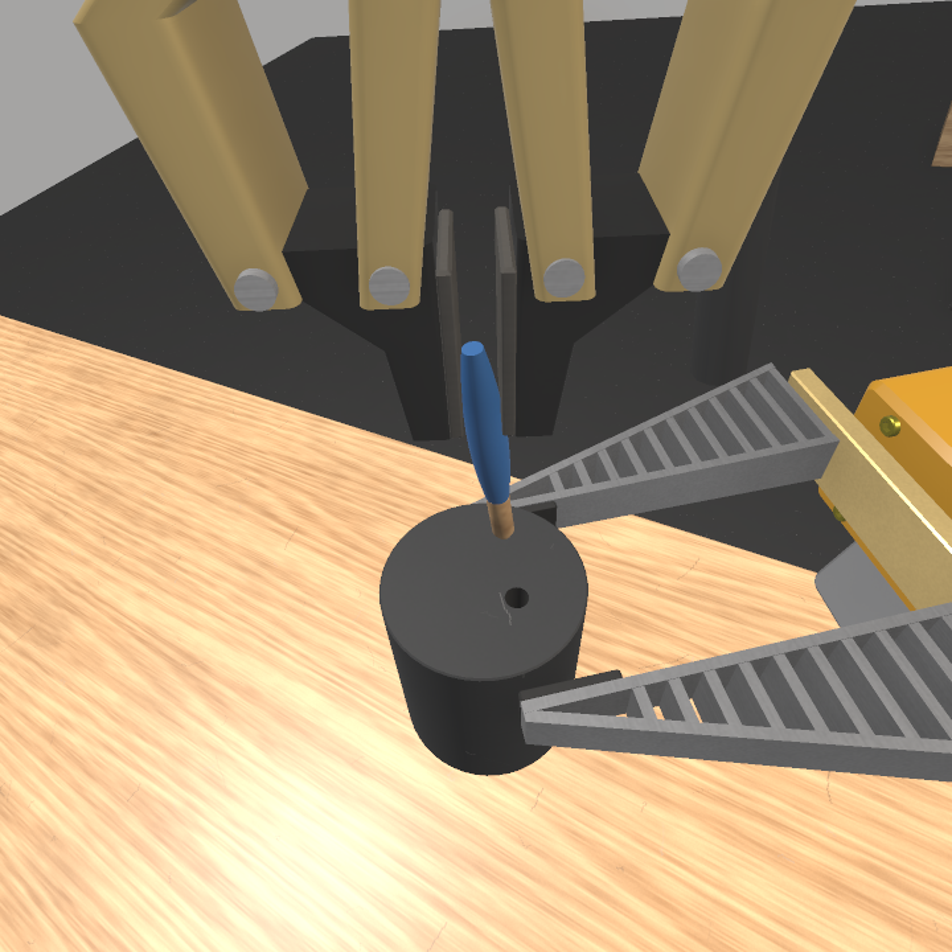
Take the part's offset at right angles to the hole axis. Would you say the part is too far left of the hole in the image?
Yes
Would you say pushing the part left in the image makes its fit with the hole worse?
Yes
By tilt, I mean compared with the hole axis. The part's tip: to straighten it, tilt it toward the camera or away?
Toward, by 3°.
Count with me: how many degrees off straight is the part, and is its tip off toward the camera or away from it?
3 degrees, away from the camera.
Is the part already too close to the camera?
No
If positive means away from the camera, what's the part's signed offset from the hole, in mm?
+7 mm
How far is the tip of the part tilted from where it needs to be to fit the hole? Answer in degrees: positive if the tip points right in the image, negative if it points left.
+5°
